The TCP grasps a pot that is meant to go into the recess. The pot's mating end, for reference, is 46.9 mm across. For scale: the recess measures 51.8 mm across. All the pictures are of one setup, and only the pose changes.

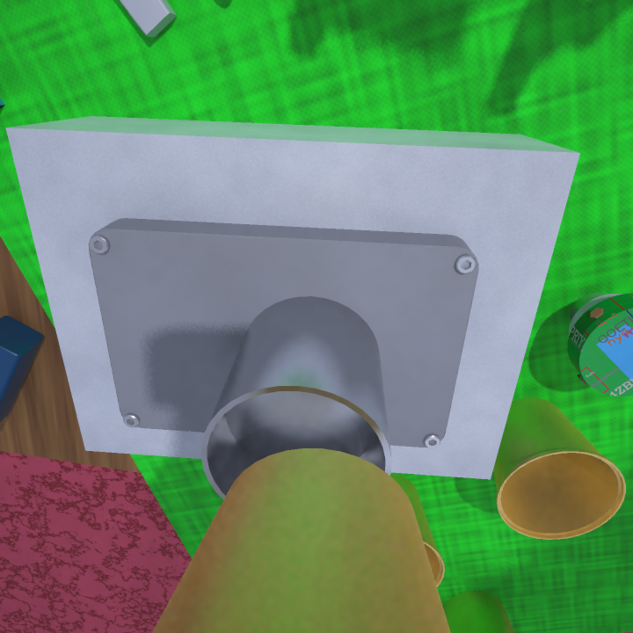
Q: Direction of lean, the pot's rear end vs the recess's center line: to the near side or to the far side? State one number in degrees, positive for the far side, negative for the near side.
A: -2

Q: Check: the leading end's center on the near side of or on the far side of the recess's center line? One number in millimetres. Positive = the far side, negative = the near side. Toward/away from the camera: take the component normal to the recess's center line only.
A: -3

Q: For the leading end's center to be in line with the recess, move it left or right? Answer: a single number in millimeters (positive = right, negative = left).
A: -8

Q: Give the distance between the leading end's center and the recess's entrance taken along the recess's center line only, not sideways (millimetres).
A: 22 mm

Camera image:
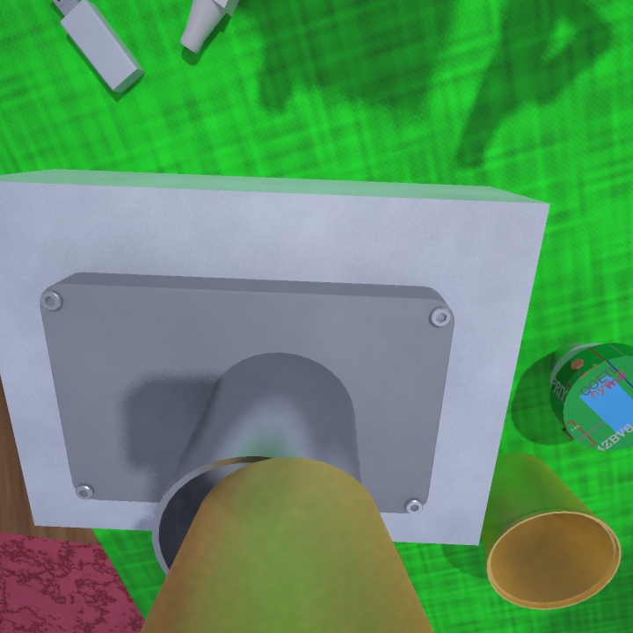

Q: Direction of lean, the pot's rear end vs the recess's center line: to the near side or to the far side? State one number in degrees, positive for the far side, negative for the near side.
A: -4

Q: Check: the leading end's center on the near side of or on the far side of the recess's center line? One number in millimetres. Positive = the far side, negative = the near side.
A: -6

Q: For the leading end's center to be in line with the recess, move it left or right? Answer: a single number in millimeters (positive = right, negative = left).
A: -7

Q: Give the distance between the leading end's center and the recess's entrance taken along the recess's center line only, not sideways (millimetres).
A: 2 mm

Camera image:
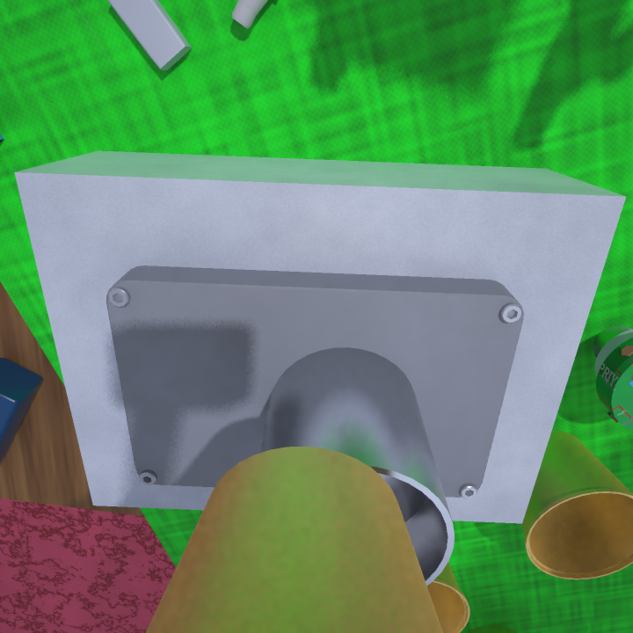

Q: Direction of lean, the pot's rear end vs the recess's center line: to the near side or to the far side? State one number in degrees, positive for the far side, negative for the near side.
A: 0

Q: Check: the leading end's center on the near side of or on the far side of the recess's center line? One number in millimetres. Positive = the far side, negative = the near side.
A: -14

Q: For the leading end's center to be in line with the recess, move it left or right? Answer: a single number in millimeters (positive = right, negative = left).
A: 12

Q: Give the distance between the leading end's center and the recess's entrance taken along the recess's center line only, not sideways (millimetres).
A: 5 mm

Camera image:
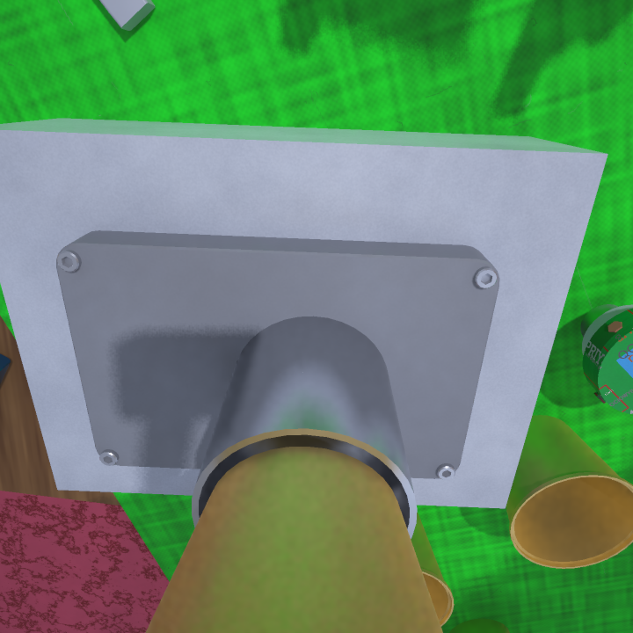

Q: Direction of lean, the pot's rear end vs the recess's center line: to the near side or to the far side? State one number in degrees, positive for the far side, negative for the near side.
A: 0

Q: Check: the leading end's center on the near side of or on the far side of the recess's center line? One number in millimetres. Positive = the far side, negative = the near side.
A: 0

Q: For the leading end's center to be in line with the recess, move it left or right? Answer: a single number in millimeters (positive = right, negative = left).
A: 0

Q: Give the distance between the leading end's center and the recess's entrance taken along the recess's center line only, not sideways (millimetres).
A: 1 mm

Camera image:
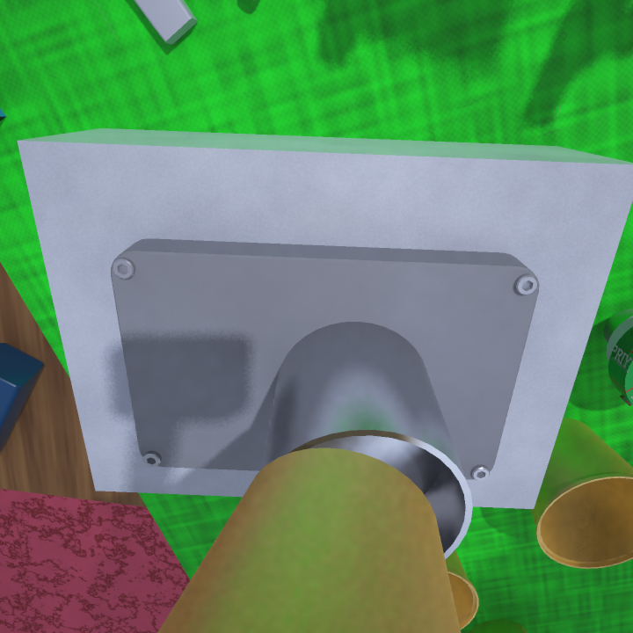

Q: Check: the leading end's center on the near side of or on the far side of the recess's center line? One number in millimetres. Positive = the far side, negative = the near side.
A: -4

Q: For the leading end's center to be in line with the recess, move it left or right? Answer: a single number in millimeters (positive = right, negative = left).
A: 6

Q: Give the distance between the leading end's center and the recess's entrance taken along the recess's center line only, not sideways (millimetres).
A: 6 mm

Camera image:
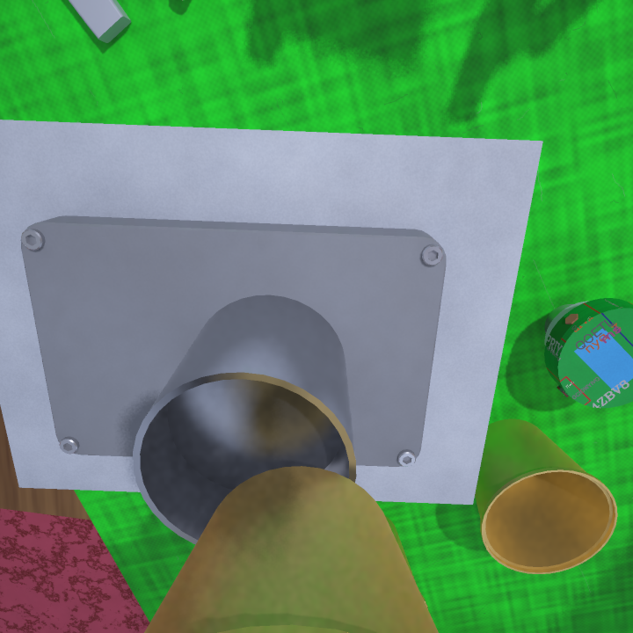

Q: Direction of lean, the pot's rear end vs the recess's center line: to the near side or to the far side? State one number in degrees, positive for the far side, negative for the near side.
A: -8

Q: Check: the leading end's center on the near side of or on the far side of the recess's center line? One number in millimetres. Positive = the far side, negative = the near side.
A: 17

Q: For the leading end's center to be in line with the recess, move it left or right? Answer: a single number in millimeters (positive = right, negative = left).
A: -16

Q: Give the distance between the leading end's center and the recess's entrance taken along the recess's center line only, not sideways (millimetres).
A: 6 mm

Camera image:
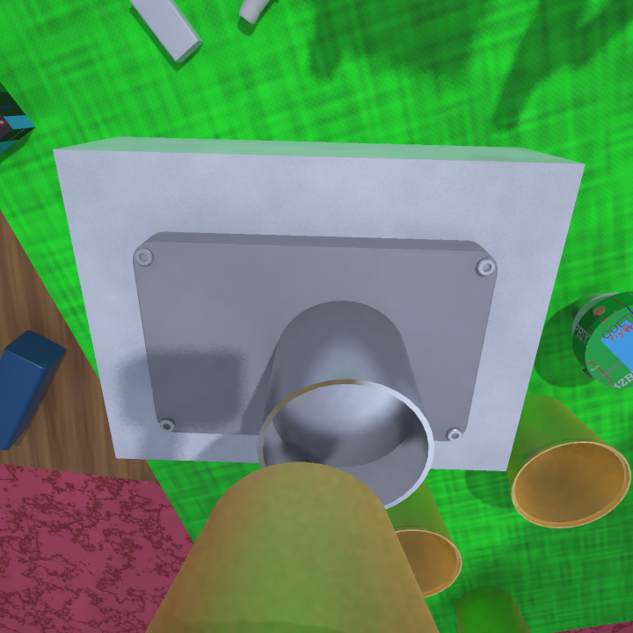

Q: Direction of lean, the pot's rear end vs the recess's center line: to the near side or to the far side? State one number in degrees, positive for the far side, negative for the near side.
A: -11

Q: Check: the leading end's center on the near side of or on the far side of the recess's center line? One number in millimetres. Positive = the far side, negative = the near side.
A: 0

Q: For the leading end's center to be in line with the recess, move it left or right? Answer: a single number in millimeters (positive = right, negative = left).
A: 13

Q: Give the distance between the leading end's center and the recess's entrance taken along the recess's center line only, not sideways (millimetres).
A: 33 mm

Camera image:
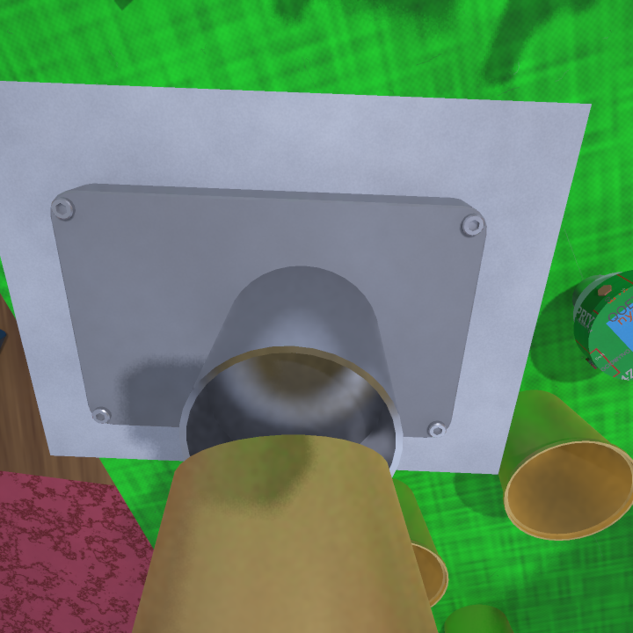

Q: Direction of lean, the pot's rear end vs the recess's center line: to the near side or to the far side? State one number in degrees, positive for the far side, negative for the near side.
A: 26

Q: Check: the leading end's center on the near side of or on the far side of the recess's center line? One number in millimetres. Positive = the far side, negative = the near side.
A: -1

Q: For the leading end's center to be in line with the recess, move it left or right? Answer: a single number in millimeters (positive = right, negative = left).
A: 1

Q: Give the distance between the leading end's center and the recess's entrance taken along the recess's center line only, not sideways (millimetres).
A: 13 mm
